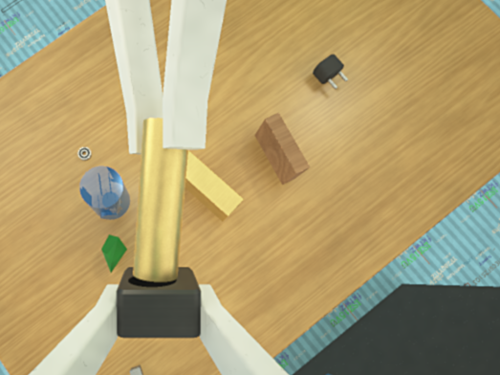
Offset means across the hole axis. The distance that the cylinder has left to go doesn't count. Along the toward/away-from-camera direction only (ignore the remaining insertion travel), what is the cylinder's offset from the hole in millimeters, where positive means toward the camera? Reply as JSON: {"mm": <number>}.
{"mm": -6}
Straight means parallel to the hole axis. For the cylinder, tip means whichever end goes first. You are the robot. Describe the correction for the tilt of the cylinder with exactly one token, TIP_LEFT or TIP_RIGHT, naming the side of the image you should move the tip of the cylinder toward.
TIP_RIGHT
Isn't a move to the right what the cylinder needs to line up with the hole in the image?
No
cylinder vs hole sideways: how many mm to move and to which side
1 mm, left
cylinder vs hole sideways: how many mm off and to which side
1 mm, right
